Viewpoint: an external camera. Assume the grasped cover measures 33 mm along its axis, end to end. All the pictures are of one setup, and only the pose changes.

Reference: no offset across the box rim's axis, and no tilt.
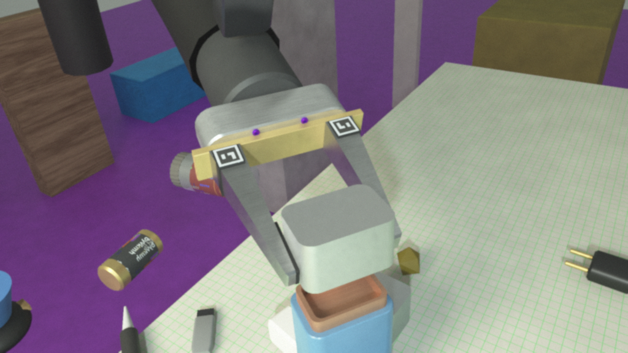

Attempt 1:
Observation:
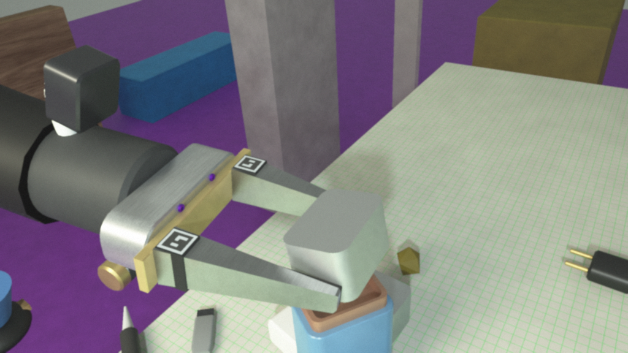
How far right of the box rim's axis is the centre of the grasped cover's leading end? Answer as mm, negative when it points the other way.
+3
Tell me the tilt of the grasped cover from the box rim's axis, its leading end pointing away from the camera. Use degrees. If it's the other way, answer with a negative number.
-4
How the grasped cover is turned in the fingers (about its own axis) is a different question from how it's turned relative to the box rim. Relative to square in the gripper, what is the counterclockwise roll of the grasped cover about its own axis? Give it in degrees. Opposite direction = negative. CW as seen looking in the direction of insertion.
-9
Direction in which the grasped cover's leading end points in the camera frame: [0.19, 0.86, 0.47]
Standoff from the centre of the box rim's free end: 22 mm
